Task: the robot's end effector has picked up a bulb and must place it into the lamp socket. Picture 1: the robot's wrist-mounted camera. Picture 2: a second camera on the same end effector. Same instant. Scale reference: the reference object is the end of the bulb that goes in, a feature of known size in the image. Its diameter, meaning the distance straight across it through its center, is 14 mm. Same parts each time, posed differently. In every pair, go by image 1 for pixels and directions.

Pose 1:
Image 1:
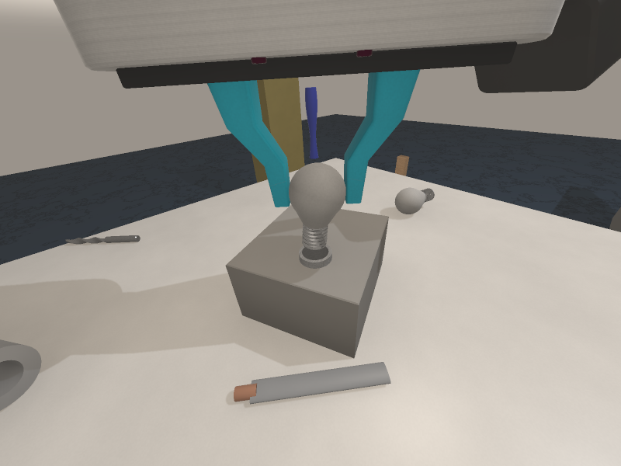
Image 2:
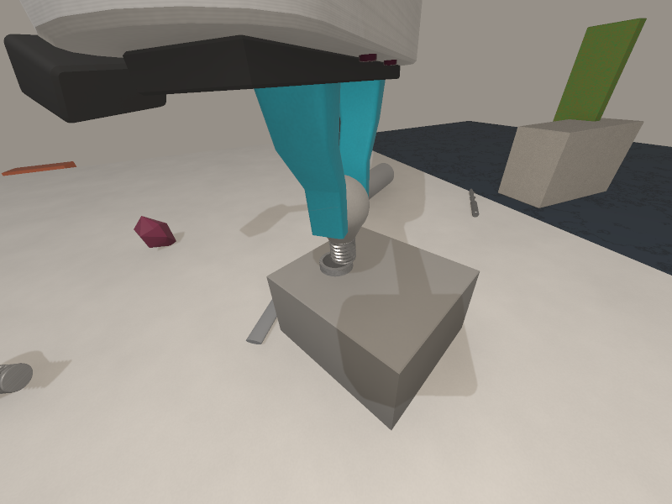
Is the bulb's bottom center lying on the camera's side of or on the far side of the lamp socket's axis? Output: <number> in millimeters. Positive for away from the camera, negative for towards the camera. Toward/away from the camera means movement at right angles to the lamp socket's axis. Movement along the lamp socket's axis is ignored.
4.4

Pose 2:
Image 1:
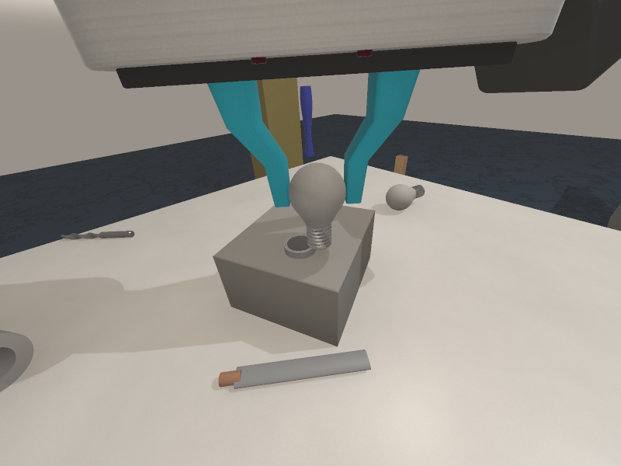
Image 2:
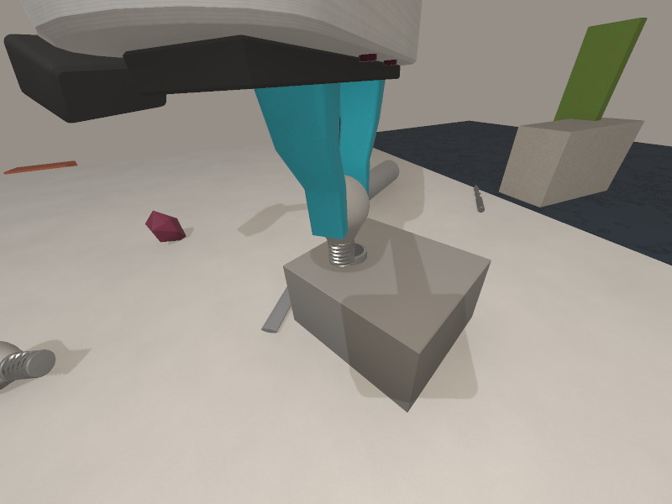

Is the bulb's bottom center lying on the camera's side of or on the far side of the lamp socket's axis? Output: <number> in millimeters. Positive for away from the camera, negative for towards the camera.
-1.8

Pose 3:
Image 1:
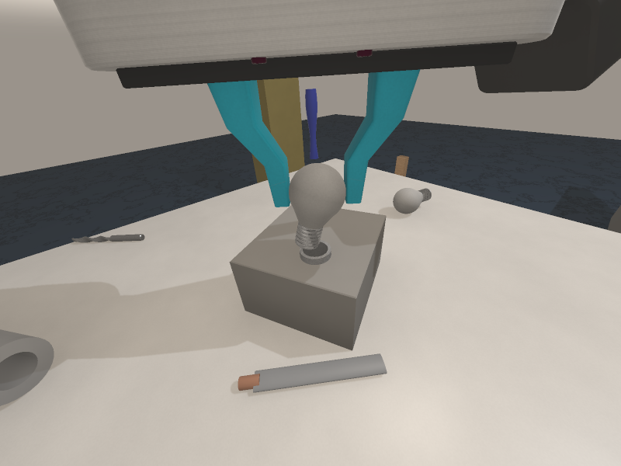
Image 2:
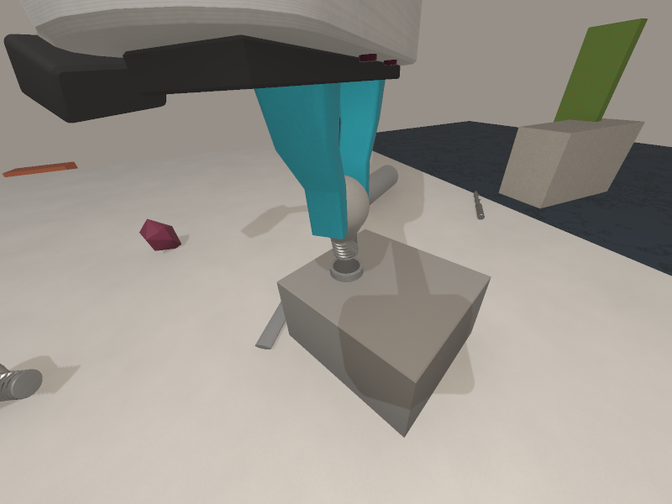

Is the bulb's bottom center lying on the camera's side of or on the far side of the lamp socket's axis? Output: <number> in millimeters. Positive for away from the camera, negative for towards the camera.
-1.2
